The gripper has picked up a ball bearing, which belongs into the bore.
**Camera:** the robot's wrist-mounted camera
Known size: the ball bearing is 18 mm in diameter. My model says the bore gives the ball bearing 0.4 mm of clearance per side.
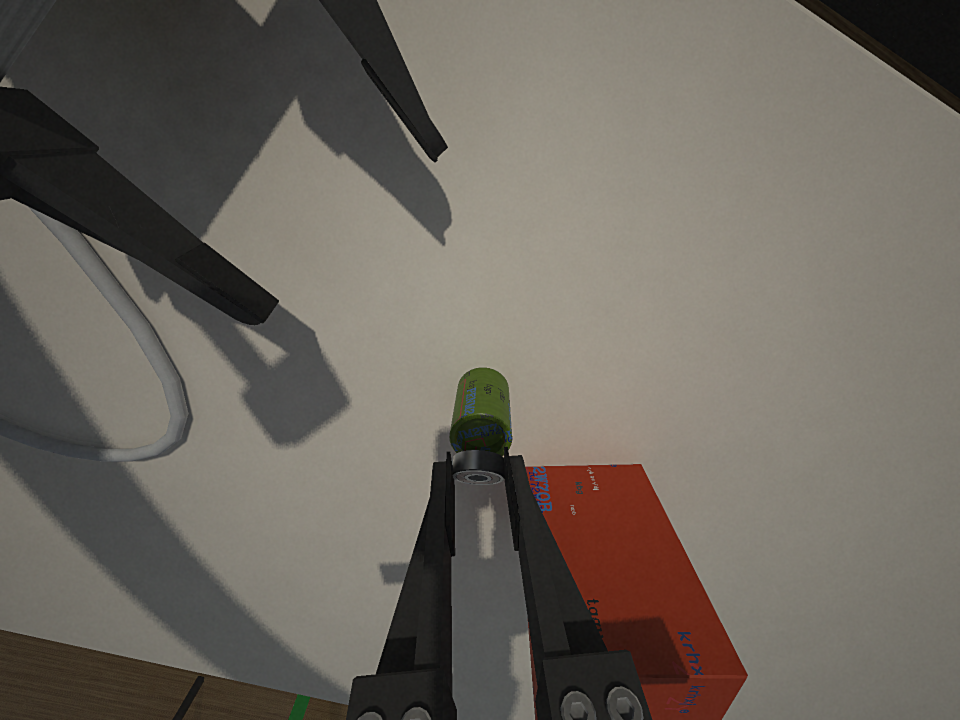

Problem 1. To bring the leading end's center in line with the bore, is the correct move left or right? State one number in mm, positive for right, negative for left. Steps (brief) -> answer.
Leading end at (478, 459), bore at (480, 439)
Gap along the axis ≈ 13.0 mm
Pushed straight in, it lands at (480, 435)
Its miss has a component of 0.6 px left
Scale that way ≈ 2.6 px/mm
Offset = 0.6 / 2.6 = 0.2 mm
Final answer: 0.2
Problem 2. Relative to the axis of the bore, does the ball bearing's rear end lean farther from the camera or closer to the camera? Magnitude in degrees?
29 deg farther
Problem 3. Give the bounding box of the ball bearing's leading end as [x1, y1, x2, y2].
[453, 450, 504, 467]
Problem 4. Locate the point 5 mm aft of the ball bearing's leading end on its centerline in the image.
(478, 473)
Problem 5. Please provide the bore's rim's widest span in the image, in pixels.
49
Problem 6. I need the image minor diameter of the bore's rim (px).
38
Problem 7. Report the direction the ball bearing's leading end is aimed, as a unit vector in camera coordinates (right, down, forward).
[0.05, -0.83, 0.55]
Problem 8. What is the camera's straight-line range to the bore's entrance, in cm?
14.1 cm
